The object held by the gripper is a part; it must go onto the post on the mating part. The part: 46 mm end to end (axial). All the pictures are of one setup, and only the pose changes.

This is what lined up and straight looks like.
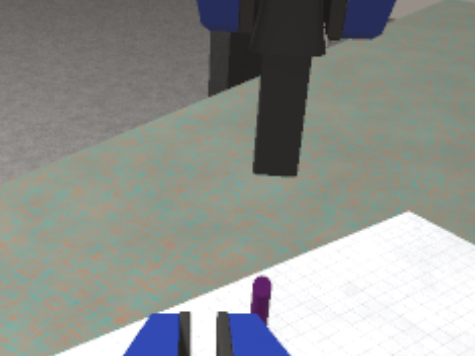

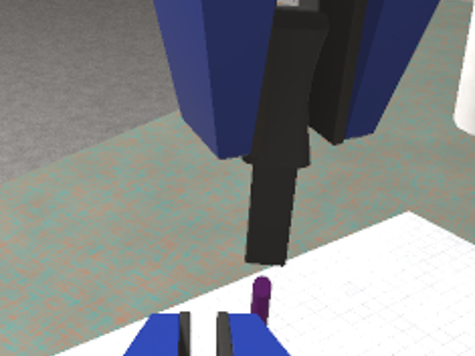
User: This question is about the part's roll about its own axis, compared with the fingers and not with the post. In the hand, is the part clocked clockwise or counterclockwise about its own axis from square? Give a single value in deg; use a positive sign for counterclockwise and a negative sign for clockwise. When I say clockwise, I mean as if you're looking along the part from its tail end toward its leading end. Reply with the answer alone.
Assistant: -28.6

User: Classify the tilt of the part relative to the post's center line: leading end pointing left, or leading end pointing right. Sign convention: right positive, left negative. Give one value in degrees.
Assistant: 0.0

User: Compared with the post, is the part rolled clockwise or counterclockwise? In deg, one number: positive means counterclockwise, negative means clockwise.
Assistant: 0.0

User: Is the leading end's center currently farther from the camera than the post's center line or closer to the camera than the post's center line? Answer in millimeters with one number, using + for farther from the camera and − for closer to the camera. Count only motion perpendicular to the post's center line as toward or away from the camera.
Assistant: -0.2

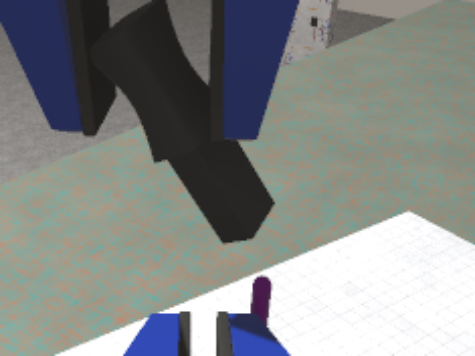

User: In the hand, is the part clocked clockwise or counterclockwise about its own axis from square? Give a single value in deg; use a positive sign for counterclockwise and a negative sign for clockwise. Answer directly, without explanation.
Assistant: -23.8

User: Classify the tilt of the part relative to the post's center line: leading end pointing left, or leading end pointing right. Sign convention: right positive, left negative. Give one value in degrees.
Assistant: +32.8

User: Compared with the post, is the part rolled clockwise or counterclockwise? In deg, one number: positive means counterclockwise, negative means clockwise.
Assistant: -24.2

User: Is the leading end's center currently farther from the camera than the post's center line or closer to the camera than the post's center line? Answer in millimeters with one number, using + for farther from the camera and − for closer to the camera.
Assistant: +2.4

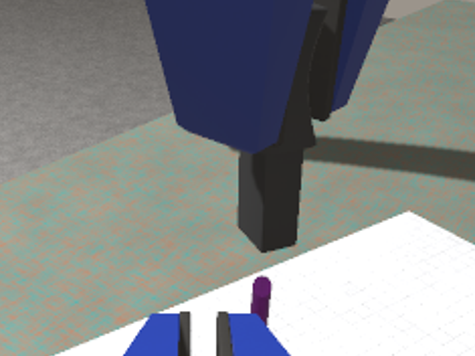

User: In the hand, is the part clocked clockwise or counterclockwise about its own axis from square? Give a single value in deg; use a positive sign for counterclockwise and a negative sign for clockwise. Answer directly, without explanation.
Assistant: -28.6

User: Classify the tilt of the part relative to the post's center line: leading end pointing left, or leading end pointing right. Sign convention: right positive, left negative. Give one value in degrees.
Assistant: +2.6

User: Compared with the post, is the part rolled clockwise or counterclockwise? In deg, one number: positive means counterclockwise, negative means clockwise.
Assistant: +28.9

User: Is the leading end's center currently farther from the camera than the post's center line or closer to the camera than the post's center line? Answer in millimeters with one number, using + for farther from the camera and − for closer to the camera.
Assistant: +3.4

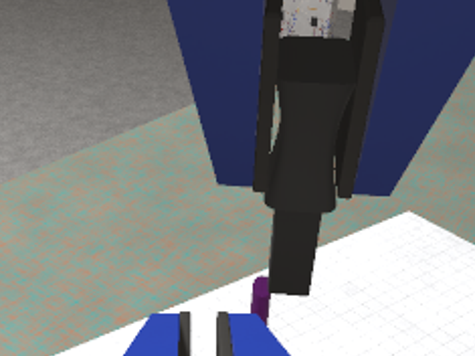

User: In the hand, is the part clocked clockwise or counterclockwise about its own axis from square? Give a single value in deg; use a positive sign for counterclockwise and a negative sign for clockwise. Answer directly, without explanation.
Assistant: 0.0

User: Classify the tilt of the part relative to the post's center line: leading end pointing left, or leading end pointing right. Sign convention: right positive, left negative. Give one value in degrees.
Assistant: +0.4

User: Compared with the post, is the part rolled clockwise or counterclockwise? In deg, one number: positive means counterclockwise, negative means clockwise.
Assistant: 0.0

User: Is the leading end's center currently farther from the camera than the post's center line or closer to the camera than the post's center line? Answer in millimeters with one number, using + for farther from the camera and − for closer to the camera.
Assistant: -3.8

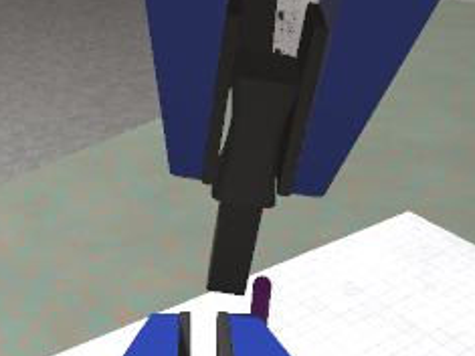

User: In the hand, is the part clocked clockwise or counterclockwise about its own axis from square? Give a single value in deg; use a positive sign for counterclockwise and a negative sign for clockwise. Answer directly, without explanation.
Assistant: 0.0

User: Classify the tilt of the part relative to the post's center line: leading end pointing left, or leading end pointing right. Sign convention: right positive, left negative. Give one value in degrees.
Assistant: -5.5

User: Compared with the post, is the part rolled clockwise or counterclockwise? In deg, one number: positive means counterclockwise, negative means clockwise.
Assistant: +2.3

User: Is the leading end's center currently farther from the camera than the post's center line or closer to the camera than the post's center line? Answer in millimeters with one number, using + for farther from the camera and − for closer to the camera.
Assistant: +0.4

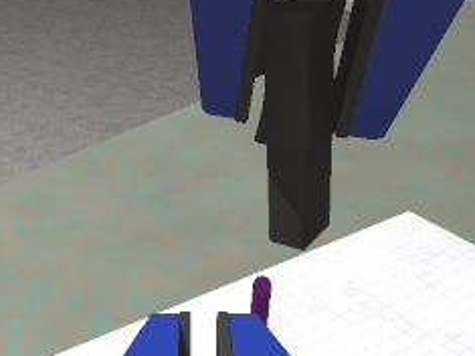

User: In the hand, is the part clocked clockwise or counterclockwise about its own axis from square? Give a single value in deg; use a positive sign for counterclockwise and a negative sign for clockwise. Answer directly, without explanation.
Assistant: -28.2

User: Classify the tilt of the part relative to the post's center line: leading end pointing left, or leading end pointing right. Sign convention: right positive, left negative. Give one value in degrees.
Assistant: +6.5

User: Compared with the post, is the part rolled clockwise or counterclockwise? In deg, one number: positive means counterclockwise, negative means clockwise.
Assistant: -28.3

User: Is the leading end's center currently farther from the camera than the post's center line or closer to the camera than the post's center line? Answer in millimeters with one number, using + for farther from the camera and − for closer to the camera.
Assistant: +3.9

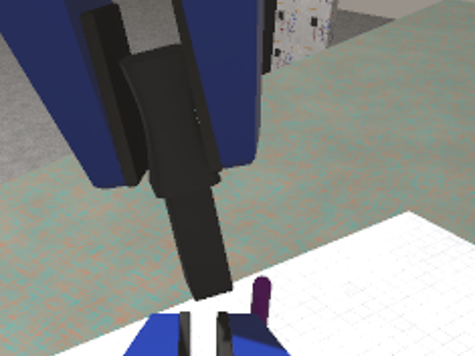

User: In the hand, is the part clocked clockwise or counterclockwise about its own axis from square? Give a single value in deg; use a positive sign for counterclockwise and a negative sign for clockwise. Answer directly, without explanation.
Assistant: +19.5

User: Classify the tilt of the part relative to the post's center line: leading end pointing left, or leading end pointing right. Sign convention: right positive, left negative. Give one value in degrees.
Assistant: +15.0

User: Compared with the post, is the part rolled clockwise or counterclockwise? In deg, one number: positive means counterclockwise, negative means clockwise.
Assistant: +19.5

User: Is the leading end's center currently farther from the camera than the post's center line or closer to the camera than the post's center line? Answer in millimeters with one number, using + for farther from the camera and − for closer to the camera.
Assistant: -6.6
